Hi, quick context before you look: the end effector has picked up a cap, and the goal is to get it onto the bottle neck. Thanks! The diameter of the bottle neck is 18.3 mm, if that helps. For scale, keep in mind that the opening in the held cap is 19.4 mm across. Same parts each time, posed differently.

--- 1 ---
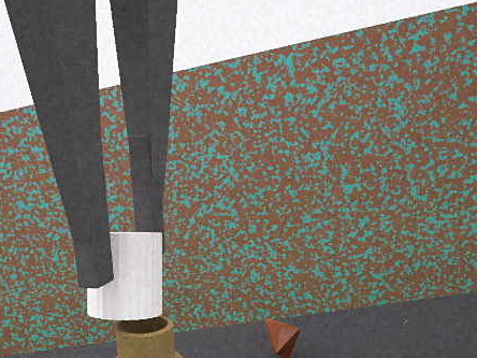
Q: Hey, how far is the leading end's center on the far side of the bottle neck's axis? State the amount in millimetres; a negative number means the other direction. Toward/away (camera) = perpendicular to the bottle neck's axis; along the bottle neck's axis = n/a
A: +3.5

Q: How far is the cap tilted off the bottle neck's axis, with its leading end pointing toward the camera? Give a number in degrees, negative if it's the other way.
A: +9
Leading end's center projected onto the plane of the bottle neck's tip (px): (125, 322)
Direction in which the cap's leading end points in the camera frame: [0.00, 1.00, 0.03]

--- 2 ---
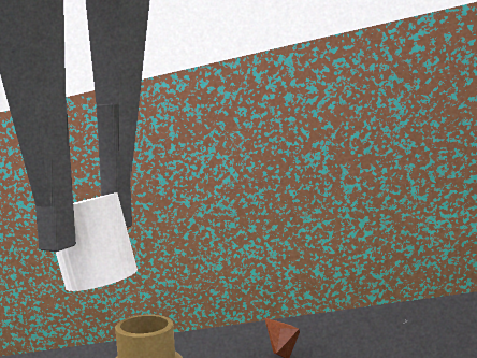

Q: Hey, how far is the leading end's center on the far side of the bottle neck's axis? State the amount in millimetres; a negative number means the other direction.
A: +7.7

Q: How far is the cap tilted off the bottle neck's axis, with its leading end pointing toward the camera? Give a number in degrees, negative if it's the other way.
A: +4
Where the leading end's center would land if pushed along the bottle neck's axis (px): (105, 319)
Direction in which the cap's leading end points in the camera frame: [0.25, 0.96, 0.13]

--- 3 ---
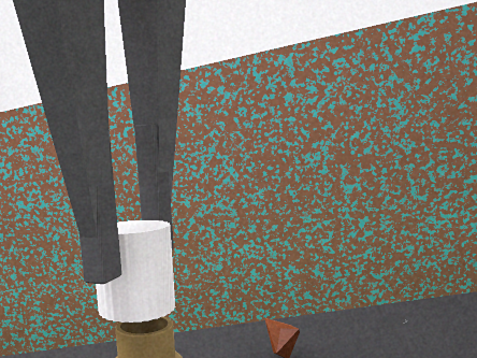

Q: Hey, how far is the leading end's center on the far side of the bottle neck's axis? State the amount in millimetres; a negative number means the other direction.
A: -1.2

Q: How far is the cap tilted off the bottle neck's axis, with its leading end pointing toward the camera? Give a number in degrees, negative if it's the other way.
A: 0
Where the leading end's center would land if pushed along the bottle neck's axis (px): (138, 326)
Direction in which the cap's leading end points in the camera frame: [0.07, 0.98, 0.19]

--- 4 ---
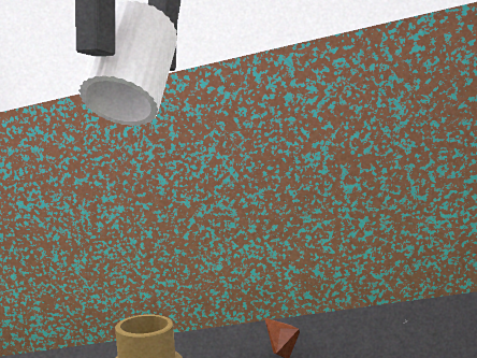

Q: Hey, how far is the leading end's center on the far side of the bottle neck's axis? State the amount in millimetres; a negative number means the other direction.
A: +1.2

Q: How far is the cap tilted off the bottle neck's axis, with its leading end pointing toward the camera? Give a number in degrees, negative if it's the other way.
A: +28
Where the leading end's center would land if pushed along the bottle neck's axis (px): (136, 323)
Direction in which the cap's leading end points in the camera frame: [-0.24, 0.93, -0.29]

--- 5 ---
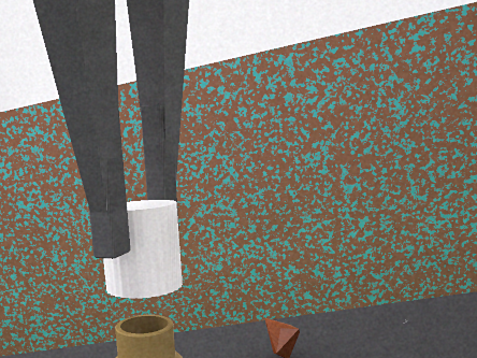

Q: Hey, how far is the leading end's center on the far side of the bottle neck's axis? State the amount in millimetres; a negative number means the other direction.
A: +1.7

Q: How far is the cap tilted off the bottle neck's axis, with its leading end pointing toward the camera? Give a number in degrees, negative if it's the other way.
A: 0
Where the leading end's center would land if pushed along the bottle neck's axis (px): (147, 322)
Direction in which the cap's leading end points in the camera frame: [0.08, 0.98, 0.18]

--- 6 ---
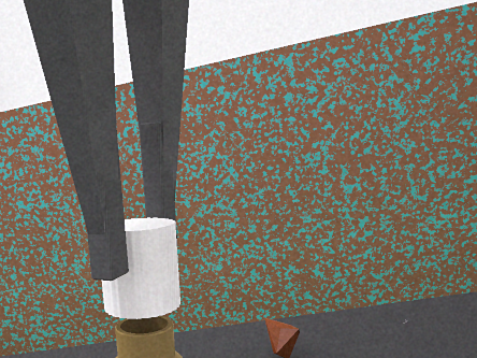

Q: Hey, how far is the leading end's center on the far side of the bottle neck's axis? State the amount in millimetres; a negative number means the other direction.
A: 0.0

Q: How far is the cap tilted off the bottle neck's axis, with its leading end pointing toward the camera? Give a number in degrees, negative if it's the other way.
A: 0
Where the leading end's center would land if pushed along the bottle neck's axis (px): (144, 324)
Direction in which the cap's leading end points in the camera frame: [0.08, 0.98, 0.19]

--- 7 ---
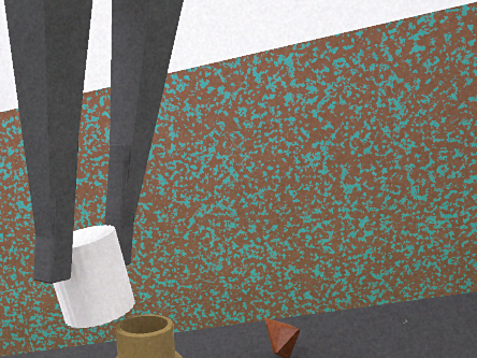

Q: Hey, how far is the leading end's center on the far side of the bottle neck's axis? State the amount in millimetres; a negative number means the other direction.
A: +9.0

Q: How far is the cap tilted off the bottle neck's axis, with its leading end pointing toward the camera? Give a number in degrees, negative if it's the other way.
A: -3
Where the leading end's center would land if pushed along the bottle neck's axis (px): (100, 318)
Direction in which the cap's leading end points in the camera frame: [0.24, 0.94, 0.25]

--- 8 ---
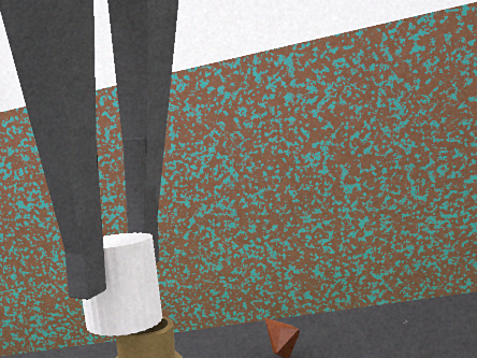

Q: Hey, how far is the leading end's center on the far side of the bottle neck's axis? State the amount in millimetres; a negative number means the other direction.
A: -1.2

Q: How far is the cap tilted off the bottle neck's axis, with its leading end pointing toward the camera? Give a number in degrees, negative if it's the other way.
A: +2
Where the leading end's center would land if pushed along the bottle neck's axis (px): (125, 327)
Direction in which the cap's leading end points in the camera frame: [0.13, 0.98, 0.16]
